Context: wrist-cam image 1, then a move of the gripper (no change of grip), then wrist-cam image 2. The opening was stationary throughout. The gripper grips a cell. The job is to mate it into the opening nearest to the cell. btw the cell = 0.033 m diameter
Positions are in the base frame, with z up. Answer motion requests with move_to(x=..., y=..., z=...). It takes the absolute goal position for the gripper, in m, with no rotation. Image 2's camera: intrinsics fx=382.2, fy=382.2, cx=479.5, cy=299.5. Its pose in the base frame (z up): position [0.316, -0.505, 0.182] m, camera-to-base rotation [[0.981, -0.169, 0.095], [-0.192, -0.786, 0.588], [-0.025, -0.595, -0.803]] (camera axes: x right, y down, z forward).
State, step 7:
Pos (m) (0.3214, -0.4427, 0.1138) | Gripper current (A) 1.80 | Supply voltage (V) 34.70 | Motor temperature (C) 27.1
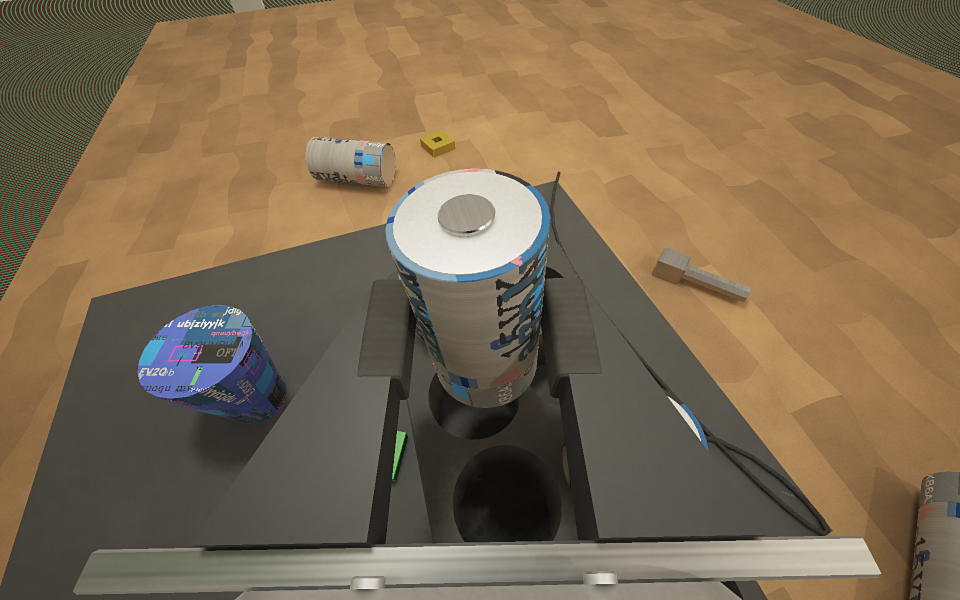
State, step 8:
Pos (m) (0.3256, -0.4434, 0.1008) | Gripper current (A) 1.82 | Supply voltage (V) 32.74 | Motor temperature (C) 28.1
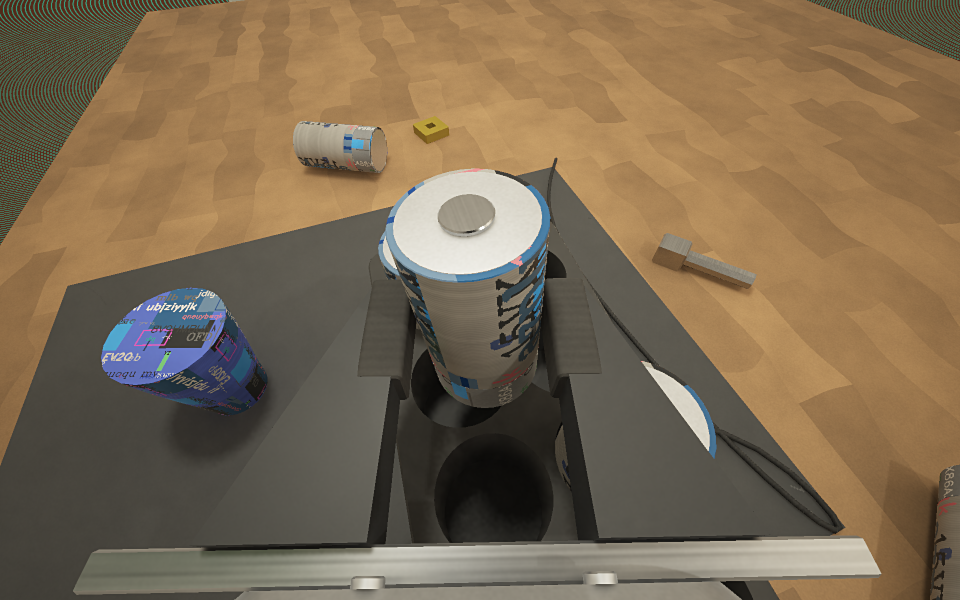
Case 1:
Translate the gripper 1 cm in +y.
move_to(x=0.3256, y=-0.4334, z=0.1008)
